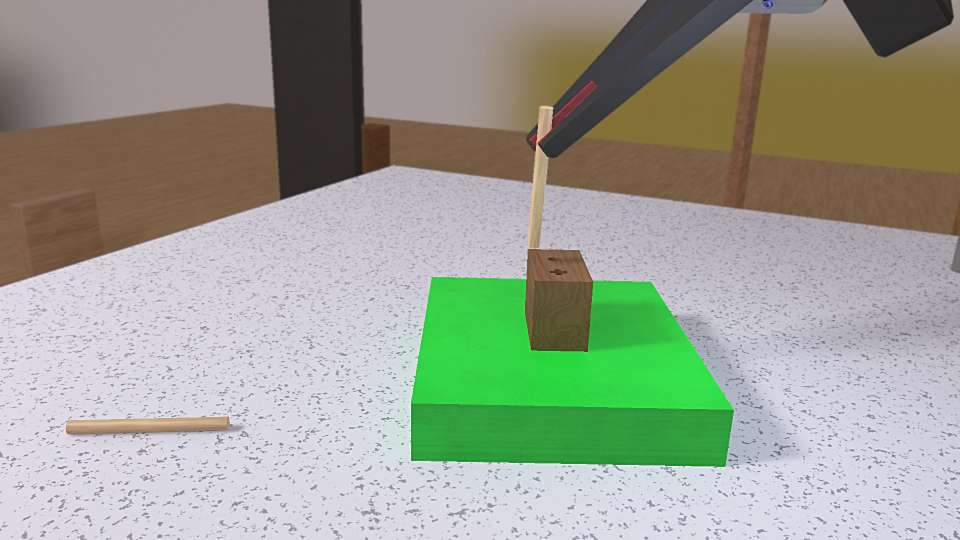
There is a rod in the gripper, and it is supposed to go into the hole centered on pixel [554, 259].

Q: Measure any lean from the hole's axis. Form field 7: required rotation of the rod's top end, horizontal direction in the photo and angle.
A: Left, 2.4°
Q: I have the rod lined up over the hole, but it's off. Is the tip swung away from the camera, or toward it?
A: Away from the camera.
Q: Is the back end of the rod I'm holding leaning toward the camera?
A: Yes.
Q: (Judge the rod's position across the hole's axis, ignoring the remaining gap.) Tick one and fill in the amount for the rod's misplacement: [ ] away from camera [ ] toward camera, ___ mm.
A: Toward camera, 8.8 mm
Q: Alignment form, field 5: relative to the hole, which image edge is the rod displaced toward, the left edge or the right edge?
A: Left edge
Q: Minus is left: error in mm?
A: -10.4 mm
